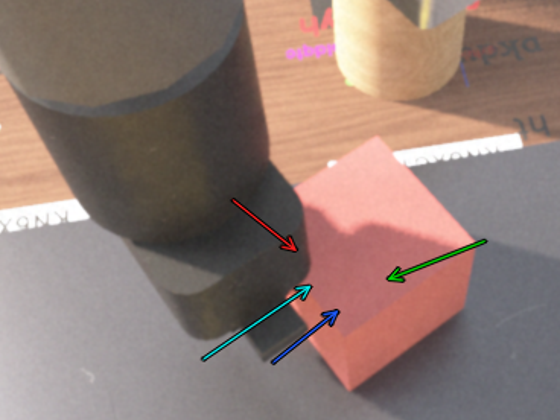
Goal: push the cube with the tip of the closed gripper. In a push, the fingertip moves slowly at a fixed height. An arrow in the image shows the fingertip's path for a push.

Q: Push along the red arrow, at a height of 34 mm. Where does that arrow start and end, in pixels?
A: From (233, 200) to (295, 249)

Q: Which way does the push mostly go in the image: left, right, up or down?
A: right

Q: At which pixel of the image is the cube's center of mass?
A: (363, 264)

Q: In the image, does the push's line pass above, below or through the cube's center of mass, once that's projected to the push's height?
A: Below it

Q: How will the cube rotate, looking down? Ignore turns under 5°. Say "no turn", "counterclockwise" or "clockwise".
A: counterclockwise
